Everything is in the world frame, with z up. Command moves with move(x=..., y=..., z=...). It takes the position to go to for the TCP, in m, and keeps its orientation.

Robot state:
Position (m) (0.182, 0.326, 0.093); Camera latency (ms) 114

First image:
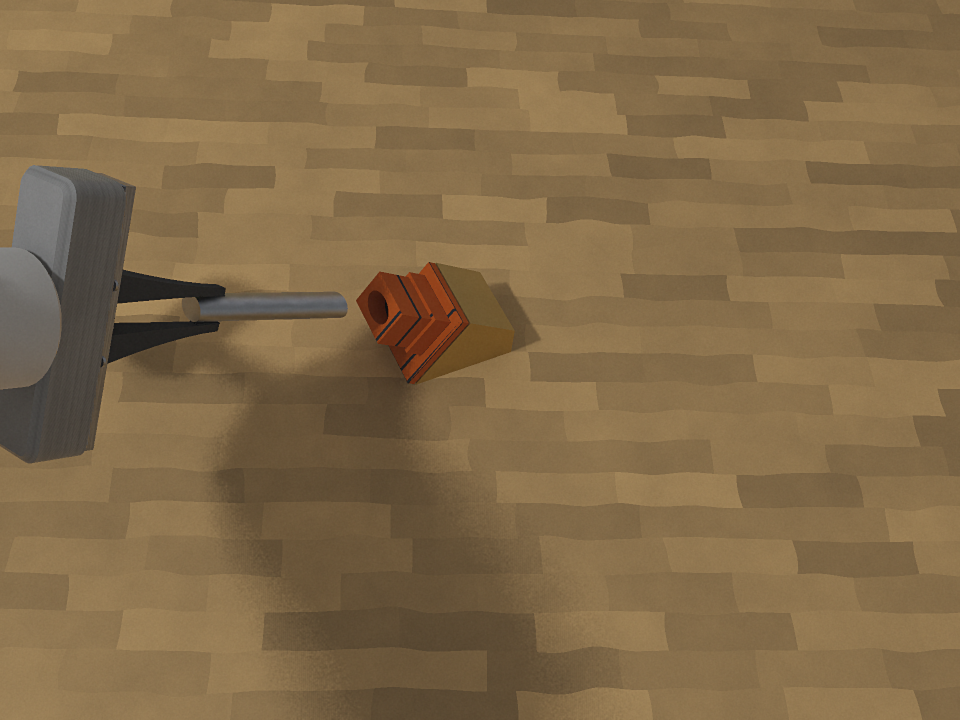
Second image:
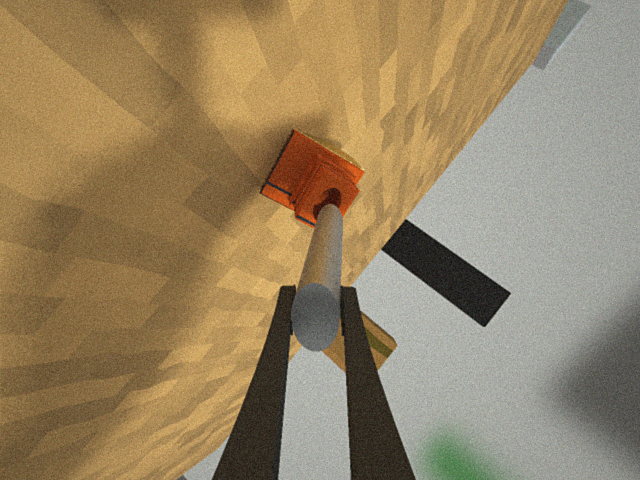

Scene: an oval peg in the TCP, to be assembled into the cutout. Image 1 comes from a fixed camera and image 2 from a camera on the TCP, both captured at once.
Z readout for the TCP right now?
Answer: 0.093
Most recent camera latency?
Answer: 114 ms
